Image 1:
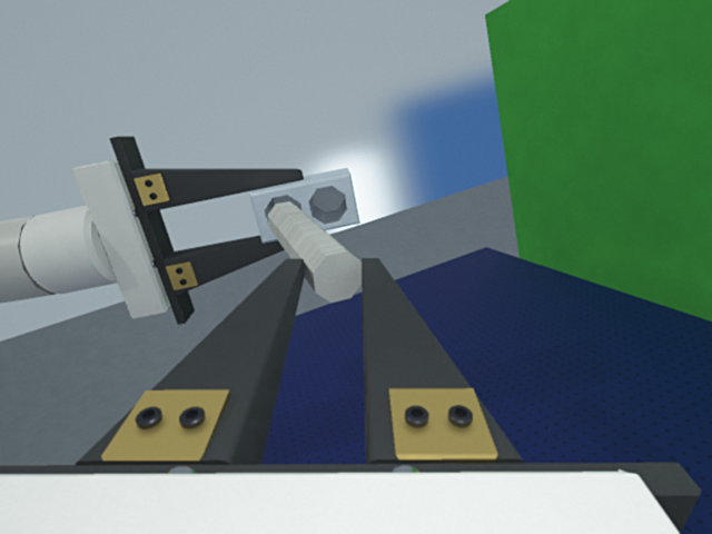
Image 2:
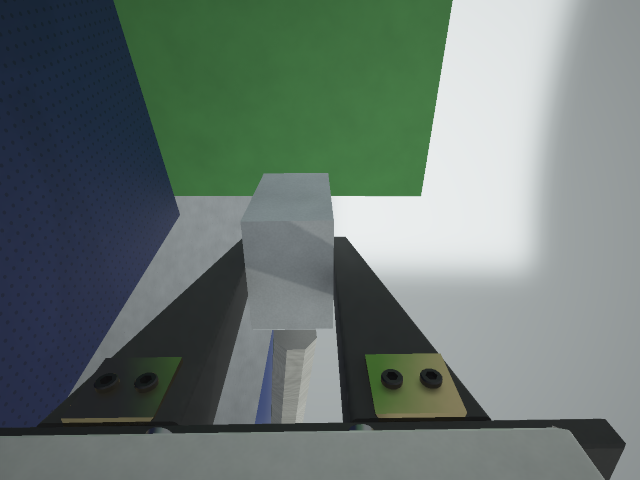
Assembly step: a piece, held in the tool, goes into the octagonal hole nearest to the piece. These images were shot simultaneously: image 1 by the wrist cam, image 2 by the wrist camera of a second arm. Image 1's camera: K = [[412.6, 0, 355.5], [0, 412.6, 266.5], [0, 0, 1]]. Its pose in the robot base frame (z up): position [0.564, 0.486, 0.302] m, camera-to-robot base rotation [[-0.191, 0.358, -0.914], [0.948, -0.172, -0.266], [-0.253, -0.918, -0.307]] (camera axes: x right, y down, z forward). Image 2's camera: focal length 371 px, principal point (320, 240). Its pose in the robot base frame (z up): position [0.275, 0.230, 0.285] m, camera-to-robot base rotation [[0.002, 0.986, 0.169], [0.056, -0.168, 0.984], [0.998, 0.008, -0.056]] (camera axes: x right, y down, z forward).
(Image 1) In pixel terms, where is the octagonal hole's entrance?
(284, 214)

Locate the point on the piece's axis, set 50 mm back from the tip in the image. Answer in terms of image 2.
(289, 384)

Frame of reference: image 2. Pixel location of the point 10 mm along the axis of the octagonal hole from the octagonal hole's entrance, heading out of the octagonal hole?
(294, 324)

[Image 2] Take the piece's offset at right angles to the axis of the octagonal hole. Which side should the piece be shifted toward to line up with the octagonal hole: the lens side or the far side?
the lens side

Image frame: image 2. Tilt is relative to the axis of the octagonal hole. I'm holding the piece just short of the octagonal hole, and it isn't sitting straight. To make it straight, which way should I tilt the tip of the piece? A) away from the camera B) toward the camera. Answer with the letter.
A

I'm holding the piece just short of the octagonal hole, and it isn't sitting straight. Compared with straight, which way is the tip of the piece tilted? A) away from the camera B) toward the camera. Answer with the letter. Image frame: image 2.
B

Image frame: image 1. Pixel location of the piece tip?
(285, 219)

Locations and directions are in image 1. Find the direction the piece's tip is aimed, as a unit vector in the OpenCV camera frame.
[-0.36, -0.33, 0.87]

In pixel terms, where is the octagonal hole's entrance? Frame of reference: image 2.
(293, 305)

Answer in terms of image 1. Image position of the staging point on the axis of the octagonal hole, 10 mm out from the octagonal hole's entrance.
(282, 217)

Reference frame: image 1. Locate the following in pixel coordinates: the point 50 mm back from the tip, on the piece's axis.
(307, 243)

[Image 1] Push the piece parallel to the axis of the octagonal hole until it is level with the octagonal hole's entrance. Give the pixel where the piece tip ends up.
(287, 214)

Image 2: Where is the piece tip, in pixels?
(295, 330)

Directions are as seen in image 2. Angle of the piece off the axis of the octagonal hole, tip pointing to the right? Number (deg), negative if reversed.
5

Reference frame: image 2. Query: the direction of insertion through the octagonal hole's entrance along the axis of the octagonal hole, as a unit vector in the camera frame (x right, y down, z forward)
[-0.01, -0.91, -0.42]

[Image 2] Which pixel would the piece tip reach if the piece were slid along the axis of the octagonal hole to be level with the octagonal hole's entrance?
(293, 302)

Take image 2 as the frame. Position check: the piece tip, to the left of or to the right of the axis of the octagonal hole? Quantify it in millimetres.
right, 0.2 mm
